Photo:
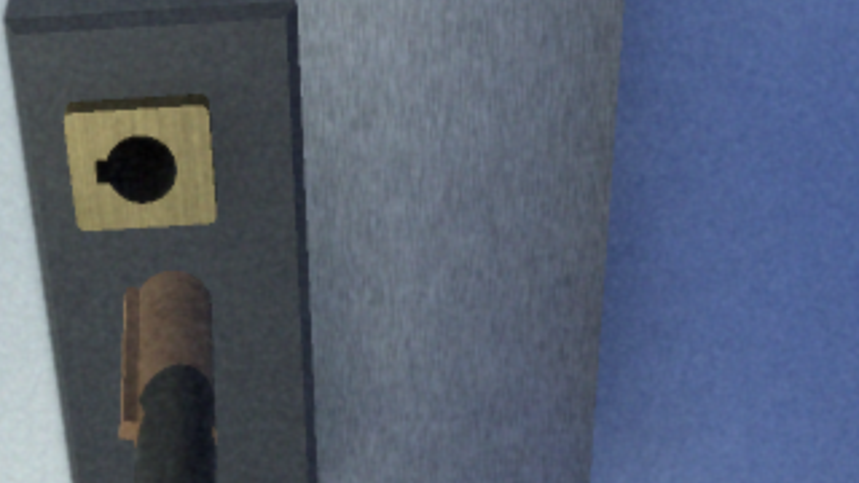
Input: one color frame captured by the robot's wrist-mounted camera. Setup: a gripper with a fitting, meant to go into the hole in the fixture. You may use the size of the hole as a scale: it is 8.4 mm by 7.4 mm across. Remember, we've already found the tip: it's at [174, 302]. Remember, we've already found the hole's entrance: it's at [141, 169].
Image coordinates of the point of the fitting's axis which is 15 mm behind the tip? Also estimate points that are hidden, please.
[174, 400]
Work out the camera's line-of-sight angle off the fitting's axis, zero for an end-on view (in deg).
31
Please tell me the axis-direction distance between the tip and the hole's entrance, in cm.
3.78
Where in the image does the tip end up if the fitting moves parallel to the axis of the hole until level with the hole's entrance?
[182, 125]
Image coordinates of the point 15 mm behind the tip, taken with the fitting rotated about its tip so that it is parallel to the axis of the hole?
[169, 390]
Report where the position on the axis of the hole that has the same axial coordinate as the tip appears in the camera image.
[126, 350]
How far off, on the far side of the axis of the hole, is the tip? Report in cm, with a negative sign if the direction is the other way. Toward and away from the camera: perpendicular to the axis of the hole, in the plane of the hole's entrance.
-0.51
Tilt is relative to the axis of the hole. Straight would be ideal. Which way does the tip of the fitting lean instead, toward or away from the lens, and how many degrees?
Toward the lens, 3°
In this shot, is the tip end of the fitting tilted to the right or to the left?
It's tilted to the left.
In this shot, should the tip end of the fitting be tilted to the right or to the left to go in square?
It should be tilted to the right.
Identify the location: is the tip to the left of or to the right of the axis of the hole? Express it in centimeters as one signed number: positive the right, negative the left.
0.39
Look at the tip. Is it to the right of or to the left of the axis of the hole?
right
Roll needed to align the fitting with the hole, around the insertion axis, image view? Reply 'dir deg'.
ccw 15
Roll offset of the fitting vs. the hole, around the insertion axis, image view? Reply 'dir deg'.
cw 15
